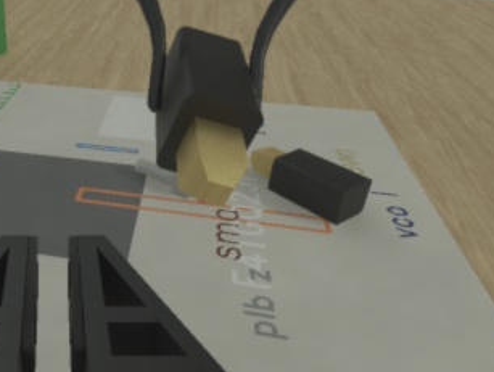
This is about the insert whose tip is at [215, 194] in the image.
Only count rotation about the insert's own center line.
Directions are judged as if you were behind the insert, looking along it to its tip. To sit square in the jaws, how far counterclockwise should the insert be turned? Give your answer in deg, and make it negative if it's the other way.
-18
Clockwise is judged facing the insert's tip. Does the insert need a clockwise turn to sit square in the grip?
No
